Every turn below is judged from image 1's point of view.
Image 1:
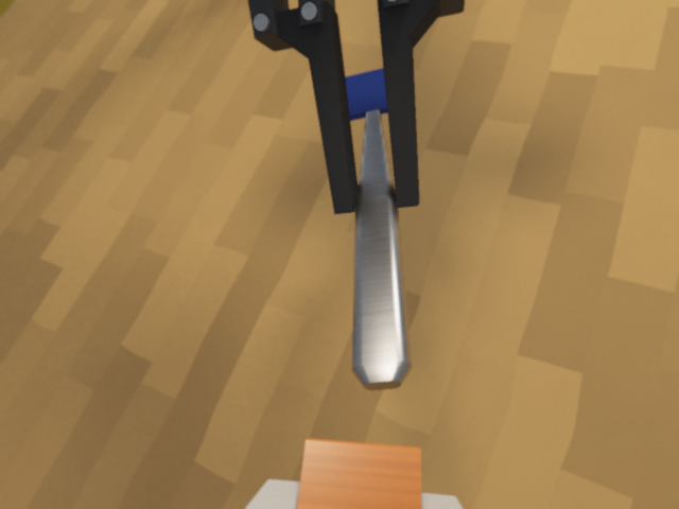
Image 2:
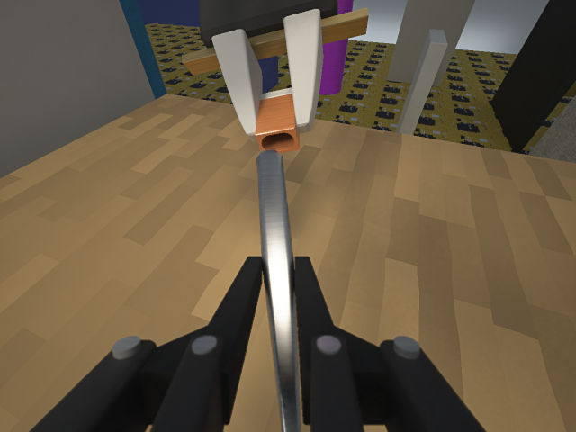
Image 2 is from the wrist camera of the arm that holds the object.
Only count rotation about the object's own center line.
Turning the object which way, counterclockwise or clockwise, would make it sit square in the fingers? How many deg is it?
0°
